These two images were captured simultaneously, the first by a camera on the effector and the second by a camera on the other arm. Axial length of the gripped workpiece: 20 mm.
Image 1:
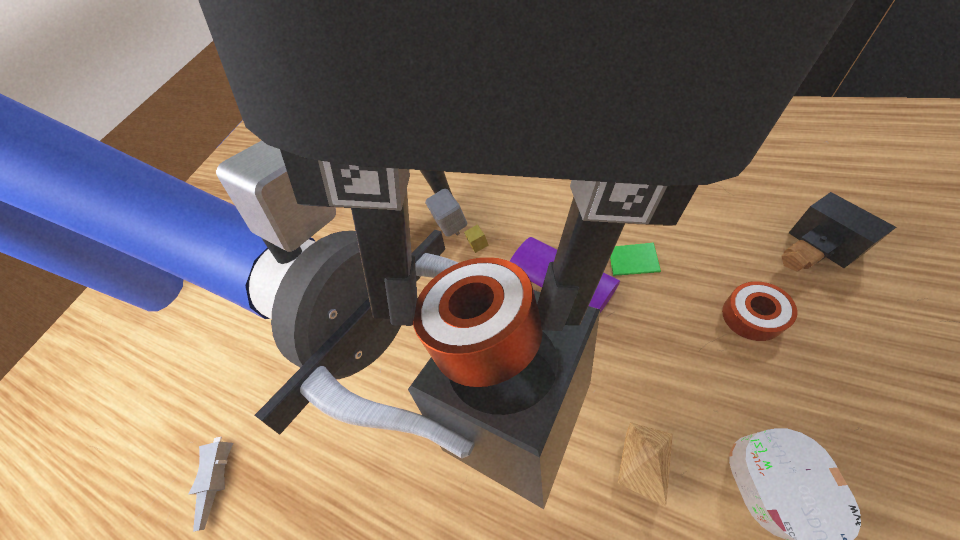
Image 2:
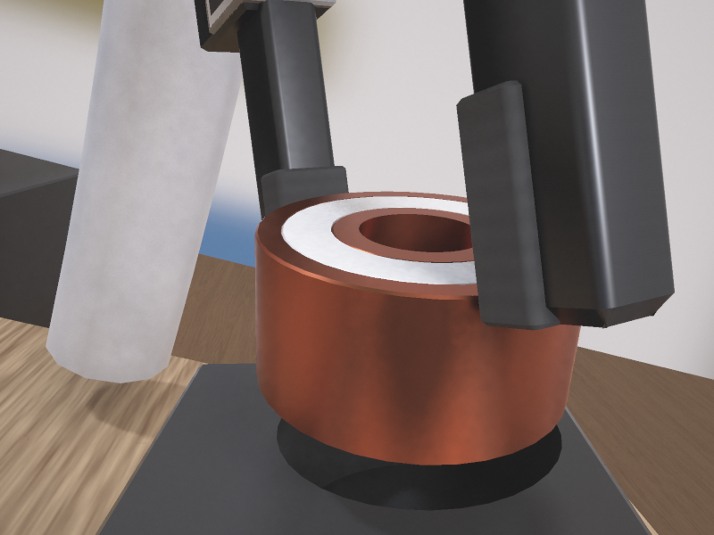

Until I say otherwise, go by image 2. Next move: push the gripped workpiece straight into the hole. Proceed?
No. Tilt the gripped workpiece's rear end 4° left and 6° to the far side, pivoting on its leading end. Move the gripped workpiece 1.0 mm right and 6.0 mm to the far side. Then guide it straight in.
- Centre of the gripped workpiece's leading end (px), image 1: [486, 334]
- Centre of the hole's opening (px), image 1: [501, 360]
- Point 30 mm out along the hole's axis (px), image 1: [492, 310]
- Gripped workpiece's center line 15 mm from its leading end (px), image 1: [474, 308]
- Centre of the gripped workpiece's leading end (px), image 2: [409, 367]
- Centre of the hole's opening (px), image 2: [416, 424]
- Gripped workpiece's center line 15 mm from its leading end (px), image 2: [418, 266]
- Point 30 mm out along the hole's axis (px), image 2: [417, 230]
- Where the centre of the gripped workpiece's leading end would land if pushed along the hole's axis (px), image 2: [409, 445]
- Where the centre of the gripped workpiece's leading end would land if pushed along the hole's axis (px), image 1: [490, 352]
